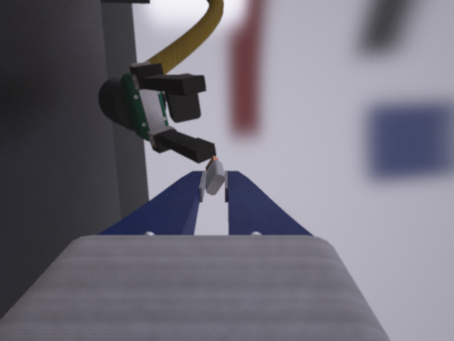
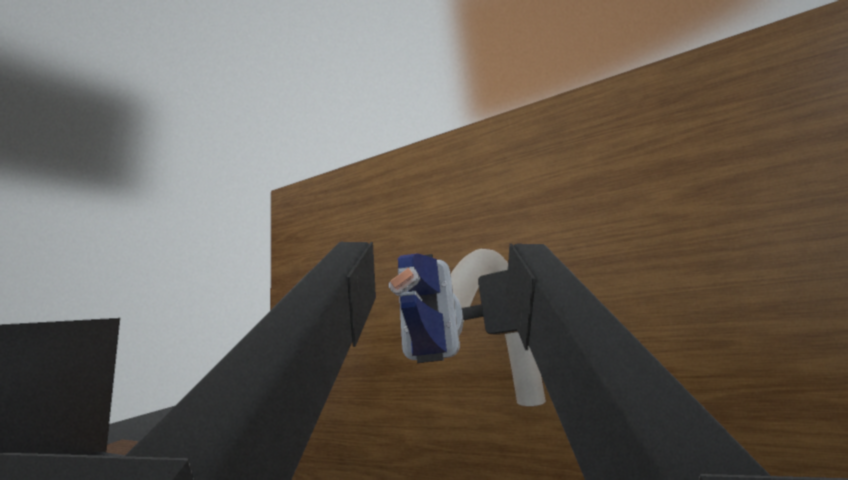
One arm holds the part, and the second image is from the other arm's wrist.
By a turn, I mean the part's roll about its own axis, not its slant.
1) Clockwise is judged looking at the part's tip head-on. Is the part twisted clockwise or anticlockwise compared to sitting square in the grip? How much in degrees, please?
Anticlockwise, 31.7°

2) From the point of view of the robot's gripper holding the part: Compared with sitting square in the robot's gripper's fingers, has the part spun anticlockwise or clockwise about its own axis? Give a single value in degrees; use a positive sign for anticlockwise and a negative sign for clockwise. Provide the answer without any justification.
-31.7
